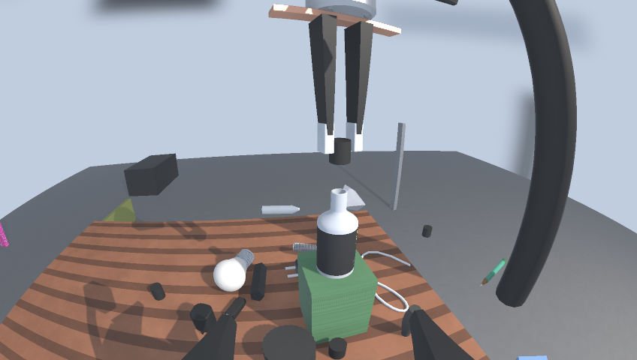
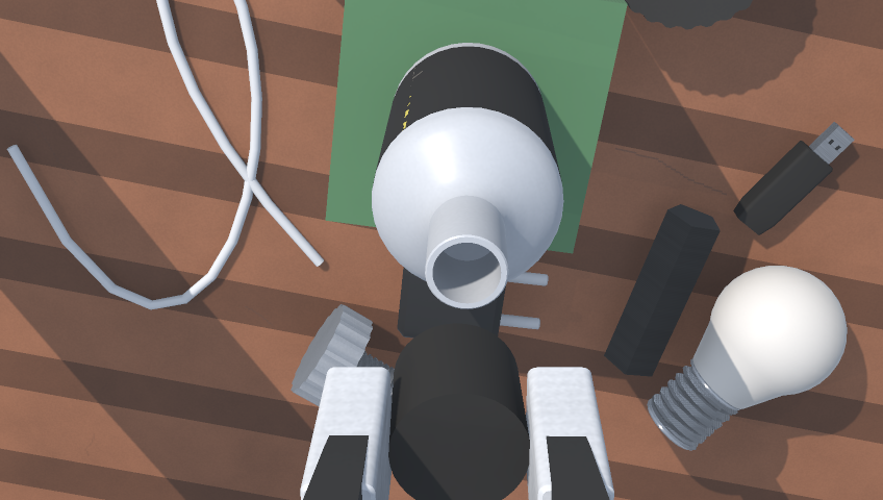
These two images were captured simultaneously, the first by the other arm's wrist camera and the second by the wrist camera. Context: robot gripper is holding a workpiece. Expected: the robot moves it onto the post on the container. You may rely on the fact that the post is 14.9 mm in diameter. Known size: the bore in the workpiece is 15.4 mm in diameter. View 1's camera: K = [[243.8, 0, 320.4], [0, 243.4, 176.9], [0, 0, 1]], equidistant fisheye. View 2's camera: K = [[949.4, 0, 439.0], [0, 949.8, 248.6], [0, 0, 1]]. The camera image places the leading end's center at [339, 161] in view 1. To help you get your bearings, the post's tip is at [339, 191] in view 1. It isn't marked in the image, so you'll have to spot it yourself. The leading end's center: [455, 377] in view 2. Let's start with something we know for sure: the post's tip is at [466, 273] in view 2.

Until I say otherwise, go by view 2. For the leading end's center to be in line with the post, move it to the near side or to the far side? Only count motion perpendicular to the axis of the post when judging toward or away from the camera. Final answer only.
Near side
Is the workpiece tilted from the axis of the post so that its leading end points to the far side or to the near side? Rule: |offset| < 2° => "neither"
Far side
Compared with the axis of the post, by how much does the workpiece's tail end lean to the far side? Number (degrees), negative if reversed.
-3
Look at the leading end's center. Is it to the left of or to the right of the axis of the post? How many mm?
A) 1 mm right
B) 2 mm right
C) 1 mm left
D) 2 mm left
D
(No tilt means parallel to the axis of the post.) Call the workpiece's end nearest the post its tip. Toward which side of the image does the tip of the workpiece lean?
Left
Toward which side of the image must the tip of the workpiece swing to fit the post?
Right
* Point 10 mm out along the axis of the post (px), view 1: [339, 180]
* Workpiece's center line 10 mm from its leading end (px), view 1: [339, 150]
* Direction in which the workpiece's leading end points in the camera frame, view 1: [0.00, 0.93, 0.37]
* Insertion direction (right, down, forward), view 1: [-0.02, 0.95, 0.31]
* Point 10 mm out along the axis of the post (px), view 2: [466, 300]
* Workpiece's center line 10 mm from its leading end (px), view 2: [457, 413]
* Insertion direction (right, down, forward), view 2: [0.03, -0.44, 0.90]
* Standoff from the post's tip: 27 mm
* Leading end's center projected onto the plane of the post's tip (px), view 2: [457, 294]
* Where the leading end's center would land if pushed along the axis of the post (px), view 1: [338, 189]
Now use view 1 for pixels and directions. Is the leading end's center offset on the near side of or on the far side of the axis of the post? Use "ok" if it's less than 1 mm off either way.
Far side
